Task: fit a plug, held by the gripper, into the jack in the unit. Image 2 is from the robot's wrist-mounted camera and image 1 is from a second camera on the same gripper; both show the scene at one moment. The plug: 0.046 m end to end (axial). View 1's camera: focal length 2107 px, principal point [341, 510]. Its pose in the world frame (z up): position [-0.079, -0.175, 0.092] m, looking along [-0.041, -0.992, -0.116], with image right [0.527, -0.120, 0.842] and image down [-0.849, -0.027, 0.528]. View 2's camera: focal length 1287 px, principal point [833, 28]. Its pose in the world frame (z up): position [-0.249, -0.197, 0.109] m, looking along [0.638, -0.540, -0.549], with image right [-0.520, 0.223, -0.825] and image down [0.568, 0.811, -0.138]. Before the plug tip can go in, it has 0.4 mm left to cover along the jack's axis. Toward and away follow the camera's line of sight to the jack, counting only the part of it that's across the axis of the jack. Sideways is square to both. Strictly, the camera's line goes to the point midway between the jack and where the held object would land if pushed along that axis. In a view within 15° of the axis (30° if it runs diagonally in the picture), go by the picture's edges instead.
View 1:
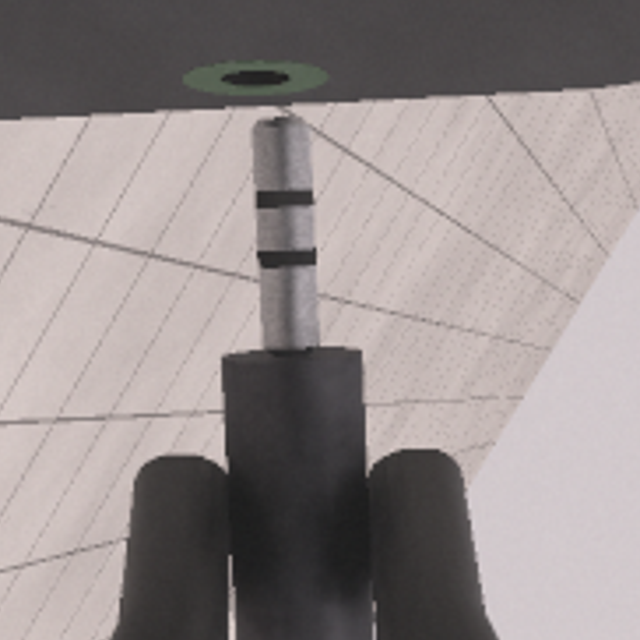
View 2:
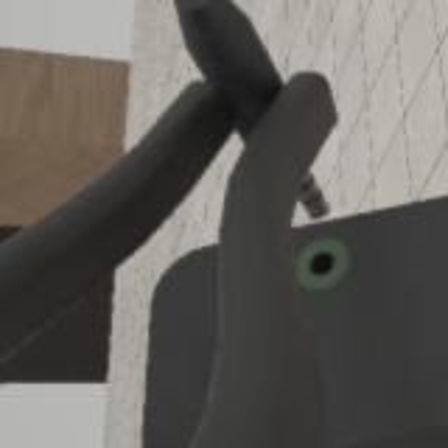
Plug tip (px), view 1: [280, 117]
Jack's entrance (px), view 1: [255, 77]
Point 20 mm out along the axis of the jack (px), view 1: [264, 441]
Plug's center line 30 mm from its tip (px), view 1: [304, 614]
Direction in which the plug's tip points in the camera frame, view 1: [-0.04, -0.98, -0.17]
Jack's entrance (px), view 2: [322, 263]
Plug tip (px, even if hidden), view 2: [320, 212]
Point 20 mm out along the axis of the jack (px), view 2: [270, 205]
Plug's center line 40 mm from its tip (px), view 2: [215, 29]
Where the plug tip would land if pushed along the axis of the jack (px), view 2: [321, 213]
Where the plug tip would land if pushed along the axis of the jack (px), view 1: [280, 110]

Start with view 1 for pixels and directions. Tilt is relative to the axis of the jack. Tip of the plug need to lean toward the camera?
No

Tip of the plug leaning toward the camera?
Yes

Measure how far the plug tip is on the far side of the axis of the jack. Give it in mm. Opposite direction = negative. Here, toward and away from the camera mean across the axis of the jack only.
8

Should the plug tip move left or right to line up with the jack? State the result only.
Left

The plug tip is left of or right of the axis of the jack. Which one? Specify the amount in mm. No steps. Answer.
Right, 1 mm

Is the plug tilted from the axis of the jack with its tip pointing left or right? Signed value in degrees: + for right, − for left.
-1

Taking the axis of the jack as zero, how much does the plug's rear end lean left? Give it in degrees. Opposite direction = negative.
-1

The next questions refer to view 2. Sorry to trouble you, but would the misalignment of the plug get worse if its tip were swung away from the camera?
No
